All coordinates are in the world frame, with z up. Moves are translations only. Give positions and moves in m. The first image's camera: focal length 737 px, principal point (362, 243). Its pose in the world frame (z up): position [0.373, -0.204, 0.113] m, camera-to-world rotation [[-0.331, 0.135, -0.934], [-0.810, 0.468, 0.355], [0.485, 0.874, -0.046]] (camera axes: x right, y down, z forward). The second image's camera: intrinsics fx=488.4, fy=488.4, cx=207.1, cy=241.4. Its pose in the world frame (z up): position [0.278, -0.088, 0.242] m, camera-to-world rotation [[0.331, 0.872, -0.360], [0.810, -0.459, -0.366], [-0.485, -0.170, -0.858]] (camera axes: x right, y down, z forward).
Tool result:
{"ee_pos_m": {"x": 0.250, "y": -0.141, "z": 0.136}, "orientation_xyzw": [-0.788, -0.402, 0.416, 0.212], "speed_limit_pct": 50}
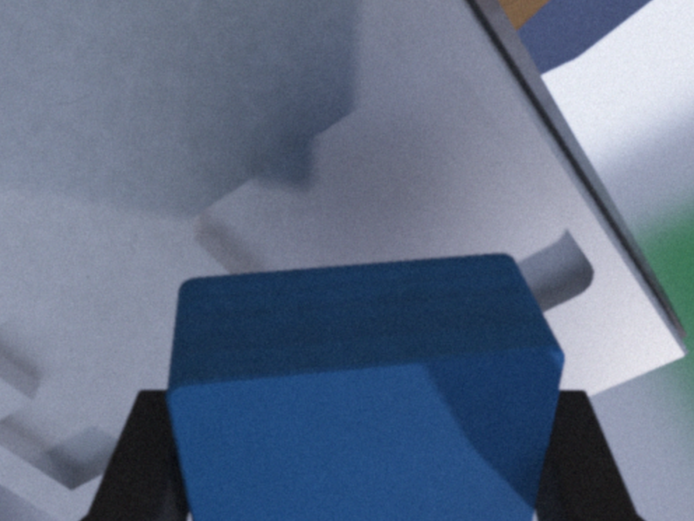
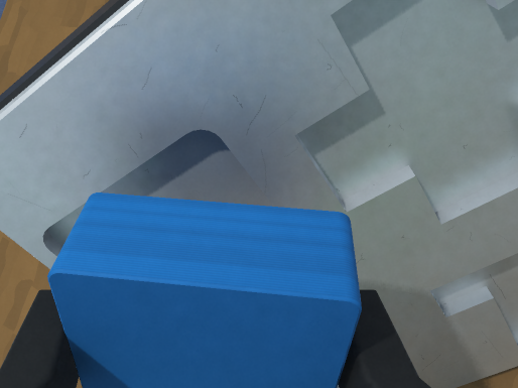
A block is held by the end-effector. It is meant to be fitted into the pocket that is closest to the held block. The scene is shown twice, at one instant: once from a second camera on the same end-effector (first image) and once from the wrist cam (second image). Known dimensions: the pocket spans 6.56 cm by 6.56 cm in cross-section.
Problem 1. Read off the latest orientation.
[-0.788, -0.402, 0.416, 0.212]
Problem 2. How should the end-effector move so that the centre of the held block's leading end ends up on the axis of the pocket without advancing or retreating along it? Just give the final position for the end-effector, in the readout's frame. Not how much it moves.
{"x": 0.252, "y": -0.155, "z": 0.133}
